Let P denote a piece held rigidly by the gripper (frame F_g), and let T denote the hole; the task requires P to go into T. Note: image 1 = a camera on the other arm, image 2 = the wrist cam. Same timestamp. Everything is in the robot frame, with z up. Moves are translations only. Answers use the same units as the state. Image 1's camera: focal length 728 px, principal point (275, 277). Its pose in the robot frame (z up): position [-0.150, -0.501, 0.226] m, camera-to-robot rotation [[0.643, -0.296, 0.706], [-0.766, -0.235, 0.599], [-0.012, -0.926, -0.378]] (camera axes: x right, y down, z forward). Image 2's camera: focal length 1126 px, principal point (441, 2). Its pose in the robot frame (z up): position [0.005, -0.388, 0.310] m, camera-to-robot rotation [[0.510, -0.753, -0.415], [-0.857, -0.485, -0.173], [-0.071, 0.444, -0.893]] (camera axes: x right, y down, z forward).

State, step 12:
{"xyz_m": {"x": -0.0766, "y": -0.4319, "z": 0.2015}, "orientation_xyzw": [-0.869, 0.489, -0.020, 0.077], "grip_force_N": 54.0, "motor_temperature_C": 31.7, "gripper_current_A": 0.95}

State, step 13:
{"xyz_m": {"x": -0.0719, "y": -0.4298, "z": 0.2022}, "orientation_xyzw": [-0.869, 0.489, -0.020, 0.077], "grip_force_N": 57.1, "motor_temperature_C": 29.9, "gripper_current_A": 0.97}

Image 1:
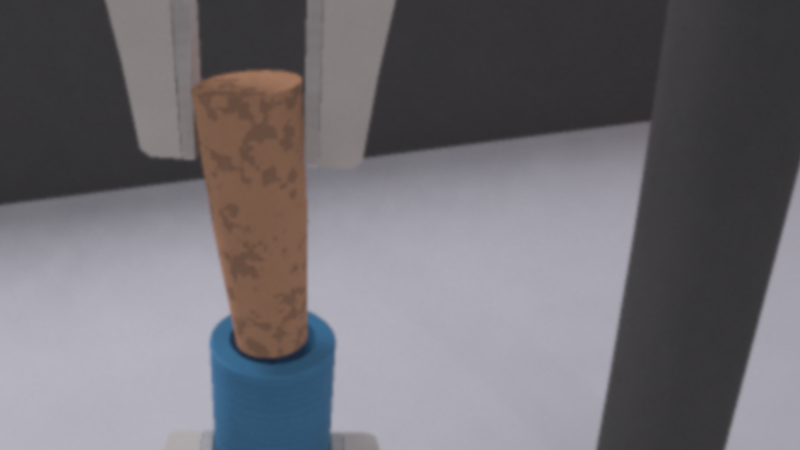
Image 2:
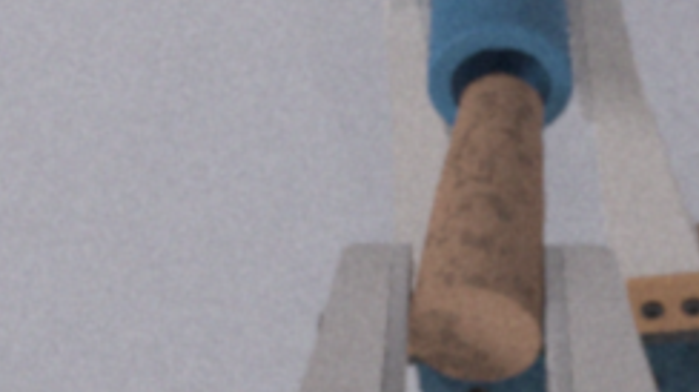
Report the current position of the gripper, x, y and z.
{"x": -0.0719, "y": -0.4298, "z": 0.2022}
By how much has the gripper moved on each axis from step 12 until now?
{"x": 0.0047, "y": 0.0021, "z": 0.0007}
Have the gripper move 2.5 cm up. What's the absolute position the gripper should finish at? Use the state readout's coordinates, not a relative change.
{"x": -0.0719, "y": -0.4298, "z": 0.2272}
